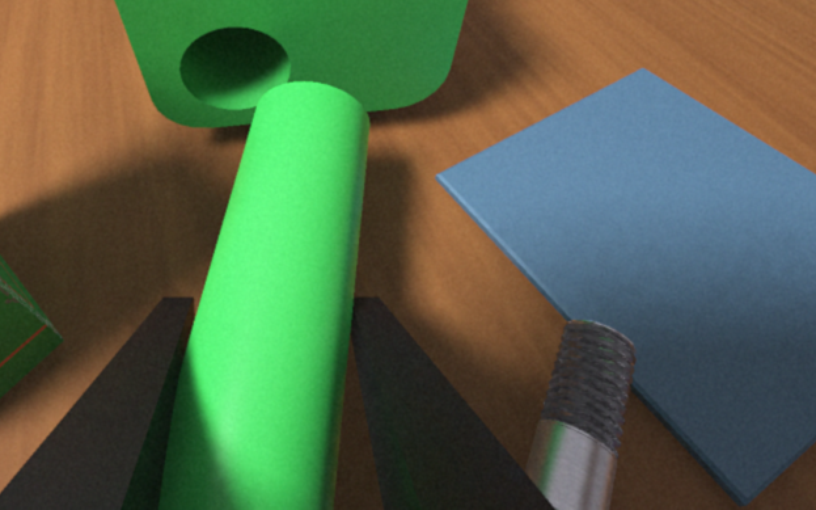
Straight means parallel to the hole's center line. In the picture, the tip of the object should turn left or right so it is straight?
left
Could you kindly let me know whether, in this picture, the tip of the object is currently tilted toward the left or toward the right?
The tip is tilted toward the right.
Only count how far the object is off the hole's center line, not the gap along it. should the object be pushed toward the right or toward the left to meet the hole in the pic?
toward the left
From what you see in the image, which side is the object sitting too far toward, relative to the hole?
The right
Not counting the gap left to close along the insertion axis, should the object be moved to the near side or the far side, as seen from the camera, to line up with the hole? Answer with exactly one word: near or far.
near
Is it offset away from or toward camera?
Away
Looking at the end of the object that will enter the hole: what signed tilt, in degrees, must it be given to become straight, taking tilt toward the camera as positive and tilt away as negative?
-2°
